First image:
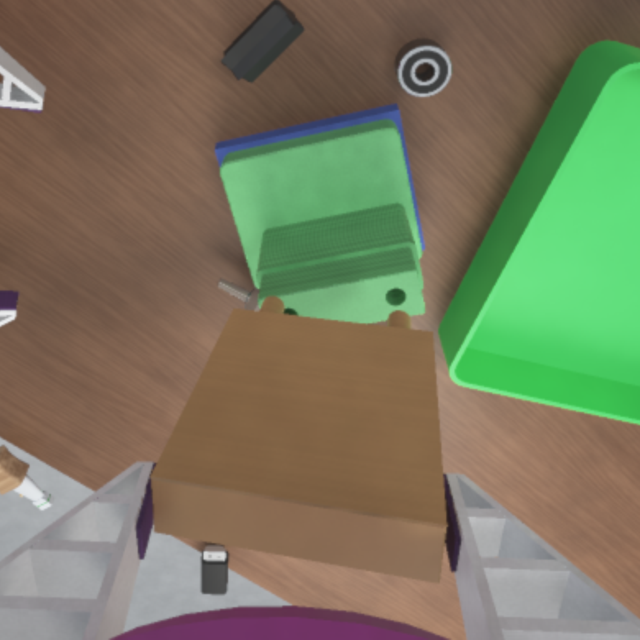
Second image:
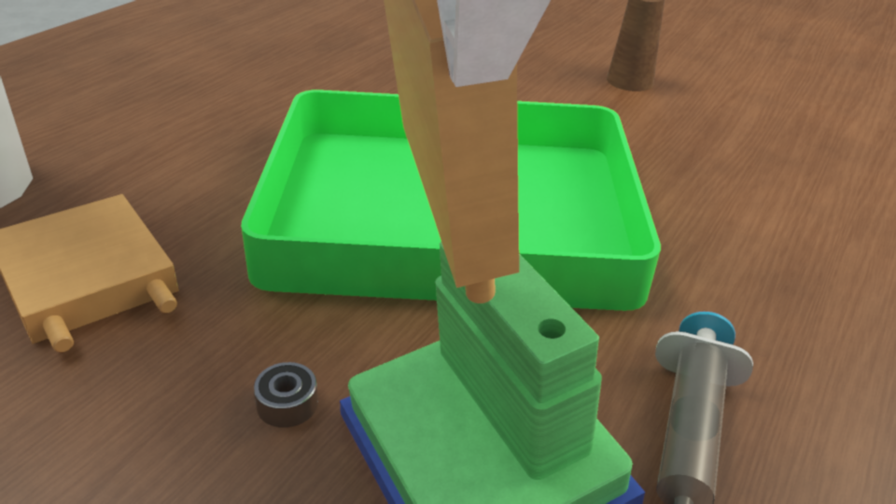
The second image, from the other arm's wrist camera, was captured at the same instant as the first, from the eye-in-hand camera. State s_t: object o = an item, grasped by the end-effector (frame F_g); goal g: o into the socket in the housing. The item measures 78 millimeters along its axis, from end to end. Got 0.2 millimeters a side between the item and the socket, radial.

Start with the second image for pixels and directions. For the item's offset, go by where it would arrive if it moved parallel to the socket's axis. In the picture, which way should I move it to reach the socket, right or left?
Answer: right
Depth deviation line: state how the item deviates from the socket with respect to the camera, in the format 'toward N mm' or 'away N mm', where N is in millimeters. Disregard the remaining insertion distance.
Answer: toward 8 mm
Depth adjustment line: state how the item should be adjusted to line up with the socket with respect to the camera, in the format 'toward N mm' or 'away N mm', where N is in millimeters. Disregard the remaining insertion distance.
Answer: away 8 mm
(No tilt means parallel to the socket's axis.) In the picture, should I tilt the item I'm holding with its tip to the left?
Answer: Yes
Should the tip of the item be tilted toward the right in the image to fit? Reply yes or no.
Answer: no
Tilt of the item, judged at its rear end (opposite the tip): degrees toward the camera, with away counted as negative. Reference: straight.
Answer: 9.0°
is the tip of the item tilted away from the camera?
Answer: yes
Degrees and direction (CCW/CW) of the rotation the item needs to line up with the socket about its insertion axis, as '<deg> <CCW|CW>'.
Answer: 14.5 CCW
